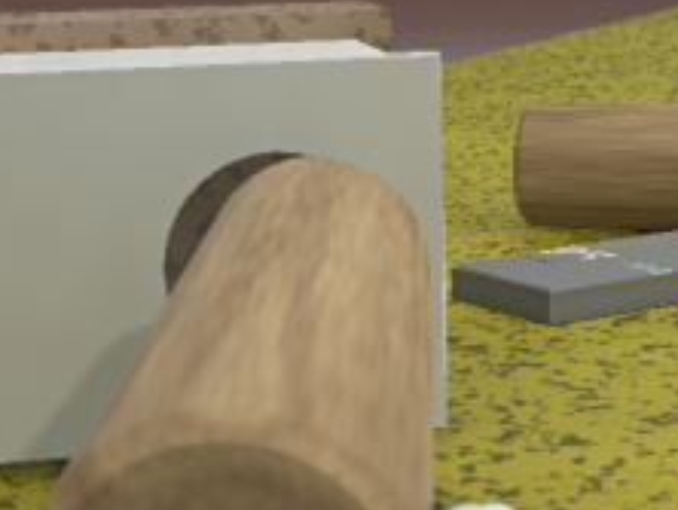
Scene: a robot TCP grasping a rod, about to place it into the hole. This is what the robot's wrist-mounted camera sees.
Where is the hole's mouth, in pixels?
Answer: [279, 267]

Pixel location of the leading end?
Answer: [318, 267]

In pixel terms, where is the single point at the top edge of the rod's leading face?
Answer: [316, 169]

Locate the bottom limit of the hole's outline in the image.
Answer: [281, 379]

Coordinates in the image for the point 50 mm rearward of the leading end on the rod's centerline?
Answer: [296, 349]

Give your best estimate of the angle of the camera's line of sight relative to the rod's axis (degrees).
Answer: 11 deg

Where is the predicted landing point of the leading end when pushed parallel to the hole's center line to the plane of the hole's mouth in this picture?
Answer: [293, 238]

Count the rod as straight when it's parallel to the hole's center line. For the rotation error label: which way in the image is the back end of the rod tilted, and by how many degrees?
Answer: Left, 12°

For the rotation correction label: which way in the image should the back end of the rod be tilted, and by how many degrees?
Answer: Right, 12°

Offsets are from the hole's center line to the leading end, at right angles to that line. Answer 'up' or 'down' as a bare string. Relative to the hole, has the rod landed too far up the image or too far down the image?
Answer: up

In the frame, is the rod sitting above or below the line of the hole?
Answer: Above

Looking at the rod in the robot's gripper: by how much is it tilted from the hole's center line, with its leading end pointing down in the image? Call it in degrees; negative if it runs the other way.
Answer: 0
